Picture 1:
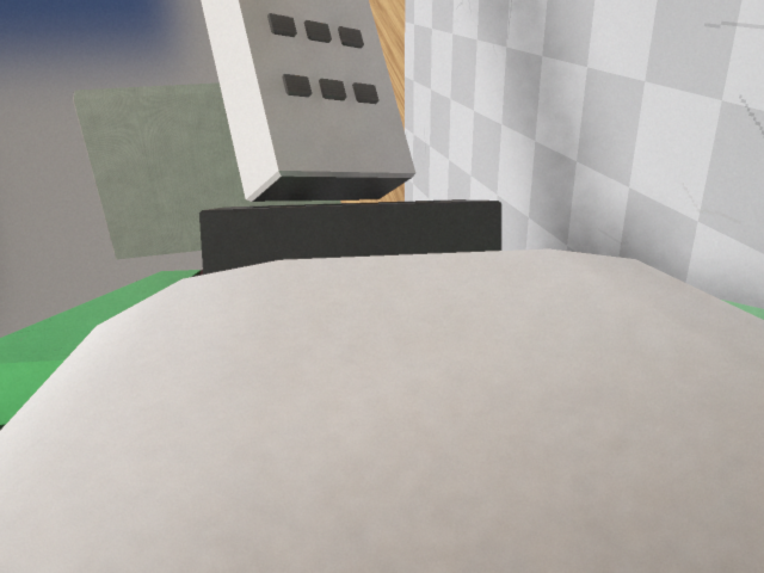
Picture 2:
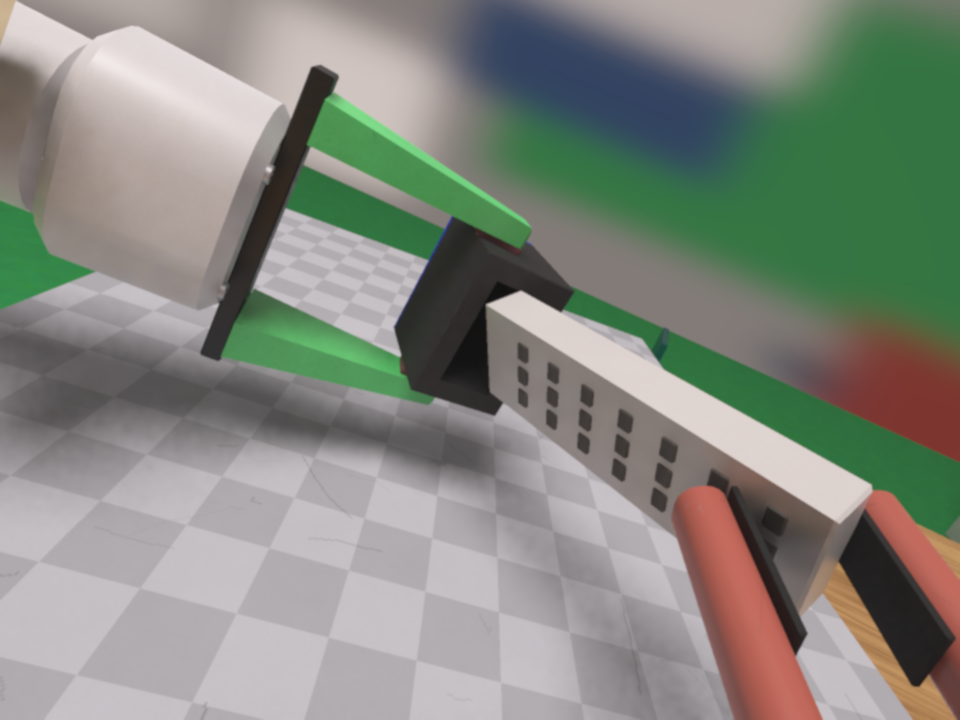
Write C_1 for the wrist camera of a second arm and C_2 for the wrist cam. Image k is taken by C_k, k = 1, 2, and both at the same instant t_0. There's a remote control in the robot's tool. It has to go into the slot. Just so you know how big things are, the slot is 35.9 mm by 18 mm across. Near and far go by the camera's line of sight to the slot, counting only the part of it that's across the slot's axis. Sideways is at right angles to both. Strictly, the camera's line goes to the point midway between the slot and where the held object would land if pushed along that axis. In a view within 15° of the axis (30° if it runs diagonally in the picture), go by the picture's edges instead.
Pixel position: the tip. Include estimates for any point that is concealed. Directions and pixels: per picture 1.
(335, 189)

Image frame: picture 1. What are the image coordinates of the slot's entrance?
(348, 204)

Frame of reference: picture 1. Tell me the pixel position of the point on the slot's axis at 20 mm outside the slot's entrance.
(344, 93)

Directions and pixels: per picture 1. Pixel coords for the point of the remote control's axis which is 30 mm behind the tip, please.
(299, 46)

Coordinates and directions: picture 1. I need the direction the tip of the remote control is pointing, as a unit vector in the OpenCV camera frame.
[0.25, 0.95, -0.17]

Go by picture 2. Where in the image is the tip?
(503, 342)

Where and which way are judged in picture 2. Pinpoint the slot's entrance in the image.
(492, 341)

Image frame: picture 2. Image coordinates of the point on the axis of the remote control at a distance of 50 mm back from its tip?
(631, 427)

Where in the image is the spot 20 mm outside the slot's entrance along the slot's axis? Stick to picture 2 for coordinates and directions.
(512, 377)

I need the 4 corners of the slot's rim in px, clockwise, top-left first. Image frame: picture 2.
(497, 280), (546, 302), (488, 395), (439, 379)

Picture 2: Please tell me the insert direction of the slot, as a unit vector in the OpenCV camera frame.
[-0.27, -0.51, 0.82]

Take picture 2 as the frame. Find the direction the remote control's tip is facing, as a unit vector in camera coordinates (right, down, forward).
[-0.60, -0.43, 0.68]

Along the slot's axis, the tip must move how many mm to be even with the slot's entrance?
2.8 mm

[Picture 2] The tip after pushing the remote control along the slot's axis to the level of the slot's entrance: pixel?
(501, 337)

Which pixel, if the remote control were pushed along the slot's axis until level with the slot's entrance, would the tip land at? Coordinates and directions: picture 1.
(335, 204)

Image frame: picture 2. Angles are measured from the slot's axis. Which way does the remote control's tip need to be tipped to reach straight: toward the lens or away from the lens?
Away from the lens, by 10°.

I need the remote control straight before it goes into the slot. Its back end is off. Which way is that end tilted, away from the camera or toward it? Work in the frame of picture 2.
Away from the camera.

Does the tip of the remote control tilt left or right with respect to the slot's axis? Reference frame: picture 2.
left

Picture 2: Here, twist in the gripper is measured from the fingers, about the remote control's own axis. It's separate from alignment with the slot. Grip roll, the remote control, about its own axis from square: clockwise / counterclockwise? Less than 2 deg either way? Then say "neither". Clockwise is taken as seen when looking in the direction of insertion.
counterclockwise

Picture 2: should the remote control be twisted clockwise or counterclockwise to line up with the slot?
clockwise

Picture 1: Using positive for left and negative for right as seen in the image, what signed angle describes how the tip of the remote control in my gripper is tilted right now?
-11°

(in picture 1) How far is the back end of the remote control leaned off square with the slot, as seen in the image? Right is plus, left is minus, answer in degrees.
-11°
